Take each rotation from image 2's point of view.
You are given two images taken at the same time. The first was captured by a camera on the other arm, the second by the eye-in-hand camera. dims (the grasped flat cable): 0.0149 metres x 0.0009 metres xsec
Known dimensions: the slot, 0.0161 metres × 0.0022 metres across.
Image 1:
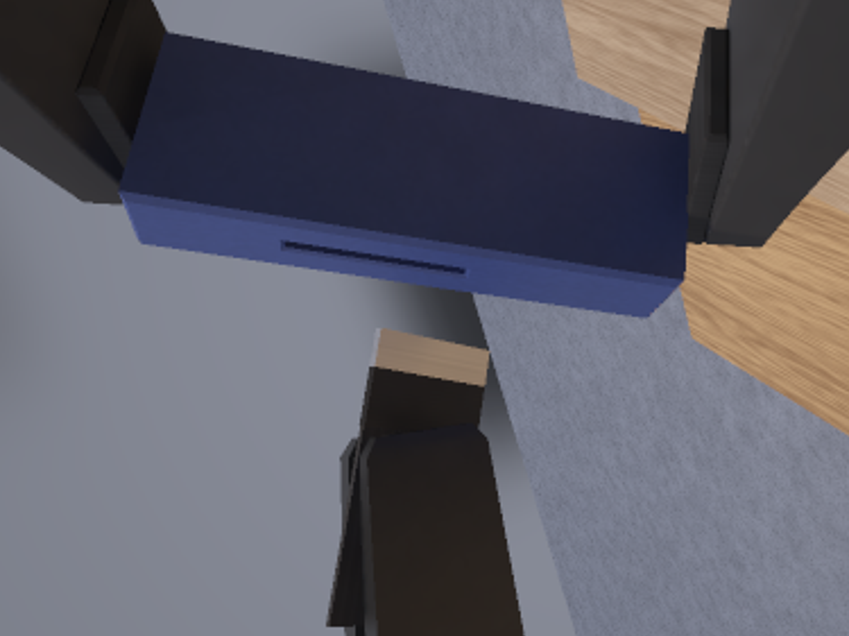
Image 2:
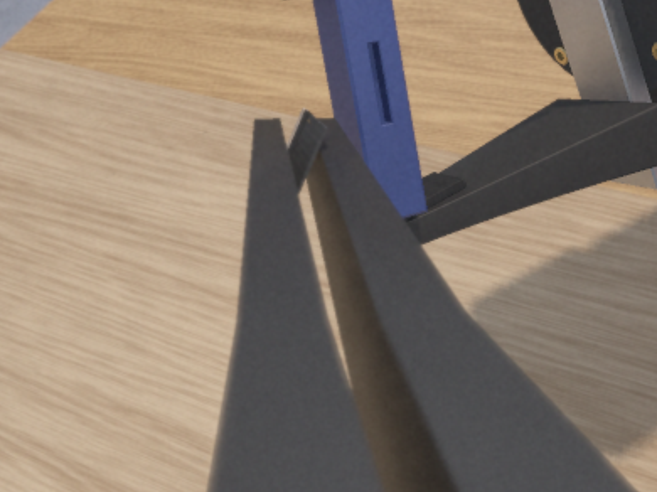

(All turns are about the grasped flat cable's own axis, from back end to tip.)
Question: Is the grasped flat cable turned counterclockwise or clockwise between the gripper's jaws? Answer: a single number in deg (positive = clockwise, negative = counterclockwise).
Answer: 23
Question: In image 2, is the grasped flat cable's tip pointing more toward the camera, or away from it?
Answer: away
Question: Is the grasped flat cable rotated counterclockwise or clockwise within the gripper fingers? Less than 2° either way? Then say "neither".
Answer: clockwise
